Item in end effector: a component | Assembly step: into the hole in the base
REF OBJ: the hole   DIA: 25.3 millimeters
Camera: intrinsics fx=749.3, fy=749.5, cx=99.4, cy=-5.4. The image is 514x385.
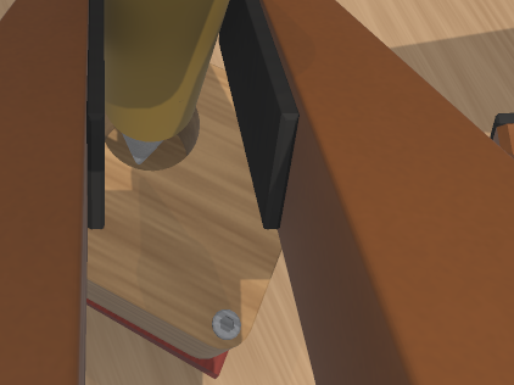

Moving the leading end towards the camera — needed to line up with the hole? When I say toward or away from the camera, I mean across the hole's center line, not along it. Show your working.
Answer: Leading end at x=139, y=160, hole at x=149, y=121
Gap along the axis ≈ 6.3 mm
Pushed straight in, it lands at x=137, y=168
Its miss has a component of 47.7 px towards the camera
Scale that way ≈ 3.86 px/mm
Offset = 47.7 / 3.86 = 12.4 mm
Answer: No
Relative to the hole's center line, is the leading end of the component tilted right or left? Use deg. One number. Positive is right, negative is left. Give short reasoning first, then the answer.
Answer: Leading end at x=139, y=160
50 mm back along its center line: x=151, y=80
If it were straight, that would be at x=150, y=79
The difference has a component of 1.0 px right
At about 5.55 px/mm, that's 1.0 / 5.55 = 0.2 mm
Its back end leans asin(0.2 / 50) = 0° that way
Answer: 0
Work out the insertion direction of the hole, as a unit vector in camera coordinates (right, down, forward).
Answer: [0.00, 0.49, 0.87]
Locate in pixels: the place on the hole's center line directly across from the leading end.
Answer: x=151, y=113
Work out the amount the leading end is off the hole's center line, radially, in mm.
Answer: 12.4 mm
